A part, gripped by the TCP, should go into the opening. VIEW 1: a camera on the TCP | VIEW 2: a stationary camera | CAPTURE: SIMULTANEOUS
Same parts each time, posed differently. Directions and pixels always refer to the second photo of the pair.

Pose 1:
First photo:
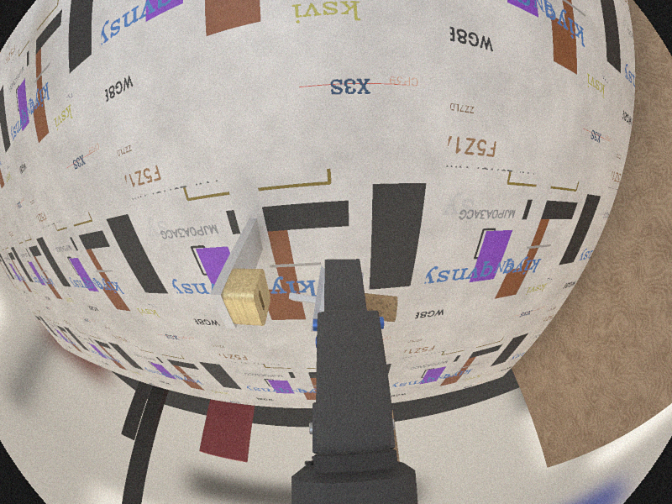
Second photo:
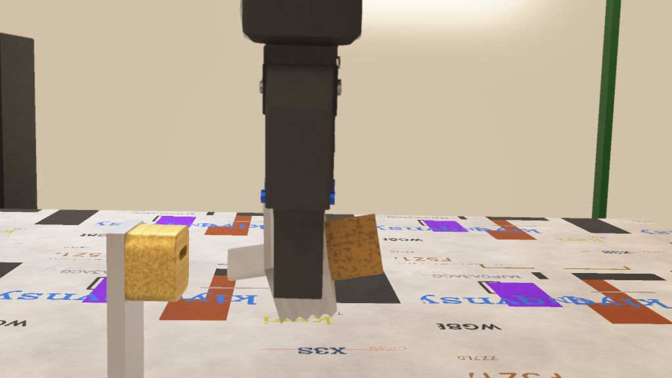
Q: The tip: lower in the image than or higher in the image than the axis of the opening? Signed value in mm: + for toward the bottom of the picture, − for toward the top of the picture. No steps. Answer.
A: 4.4

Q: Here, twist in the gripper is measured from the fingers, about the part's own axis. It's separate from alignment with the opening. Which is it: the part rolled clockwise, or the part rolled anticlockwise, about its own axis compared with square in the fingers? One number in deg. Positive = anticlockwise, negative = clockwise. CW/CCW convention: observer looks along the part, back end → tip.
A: 29

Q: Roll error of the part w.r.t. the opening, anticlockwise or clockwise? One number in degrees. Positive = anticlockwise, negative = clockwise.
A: 38

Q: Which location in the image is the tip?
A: (228, 264)

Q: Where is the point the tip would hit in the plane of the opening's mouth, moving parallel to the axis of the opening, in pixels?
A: (182, 263)

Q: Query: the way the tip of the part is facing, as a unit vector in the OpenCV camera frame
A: [-0.99, 0.14, 0.04]

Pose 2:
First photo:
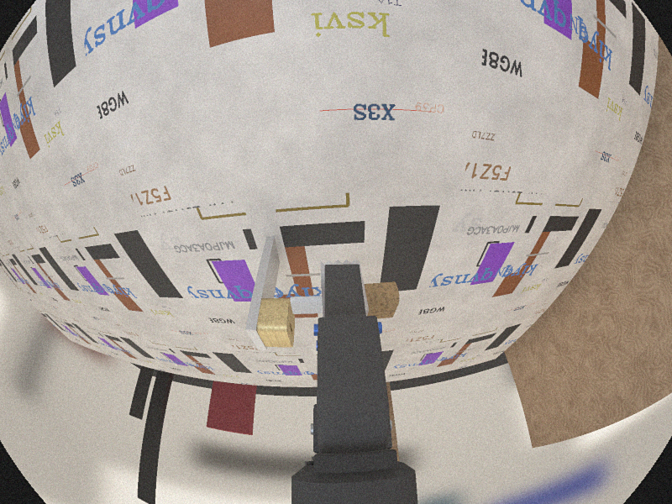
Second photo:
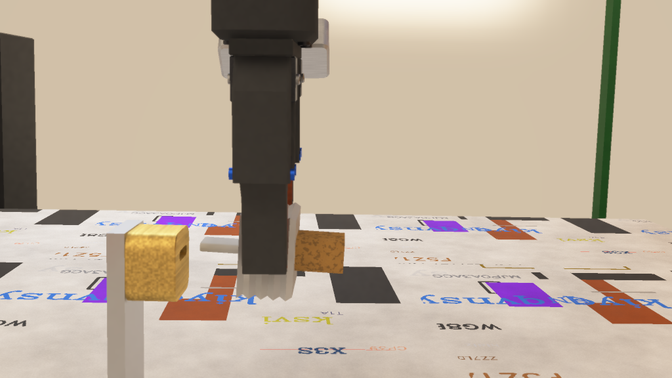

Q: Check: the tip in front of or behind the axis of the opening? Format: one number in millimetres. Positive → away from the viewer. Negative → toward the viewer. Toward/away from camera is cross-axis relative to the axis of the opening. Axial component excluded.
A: 24.5

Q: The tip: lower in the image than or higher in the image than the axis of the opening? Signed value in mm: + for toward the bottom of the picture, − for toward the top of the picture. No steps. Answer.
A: -3.8

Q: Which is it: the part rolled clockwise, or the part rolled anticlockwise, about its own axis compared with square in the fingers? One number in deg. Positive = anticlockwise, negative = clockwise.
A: 0

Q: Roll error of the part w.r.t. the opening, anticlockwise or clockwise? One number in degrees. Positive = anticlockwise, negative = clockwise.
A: 1

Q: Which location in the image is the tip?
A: (202, 243)

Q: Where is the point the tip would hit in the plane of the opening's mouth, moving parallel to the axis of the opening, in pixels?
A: (193, 243)

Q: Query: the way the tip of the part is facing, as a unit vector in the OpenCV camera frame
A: [-1.00, -0.06, 0.00]

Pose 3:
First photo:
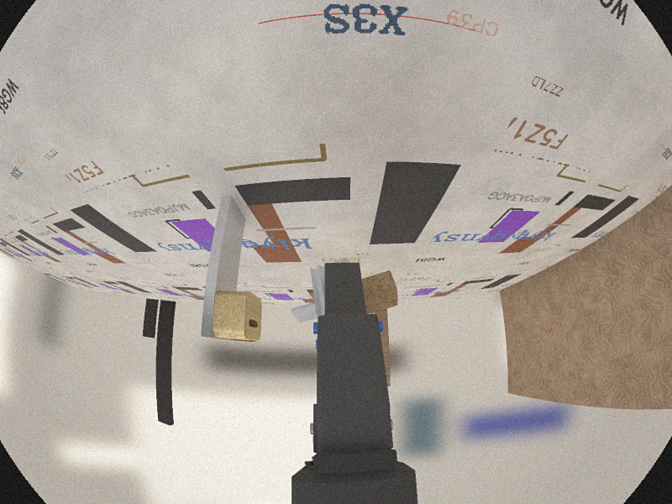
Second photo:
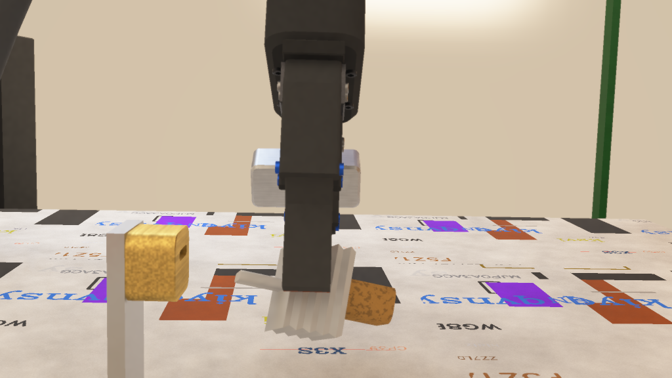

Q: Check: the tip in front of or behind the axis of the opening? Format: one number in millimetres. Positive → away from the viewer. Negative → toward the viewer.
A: -8.9

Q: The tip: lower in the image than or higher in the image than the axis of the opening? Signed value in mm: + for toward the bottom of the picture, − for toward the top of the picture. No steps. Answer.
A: 8.7

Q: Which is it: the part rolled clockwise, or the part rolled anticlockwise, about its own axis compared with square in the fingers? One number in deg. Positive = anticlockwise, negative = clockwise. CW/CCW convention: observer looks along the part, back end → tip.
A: 2

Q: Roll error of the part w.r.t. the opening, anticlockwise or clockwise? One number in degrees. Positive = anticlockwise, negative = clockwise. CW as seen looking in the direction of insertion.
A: -21

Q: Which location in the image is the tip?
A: (237, 276)

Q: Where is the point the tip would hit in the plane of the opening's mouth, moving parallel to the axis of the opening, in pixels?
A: (178, 274)

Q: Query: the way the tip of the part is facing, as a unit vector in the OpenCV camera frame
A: [-0.95, -0.23, -0.21]
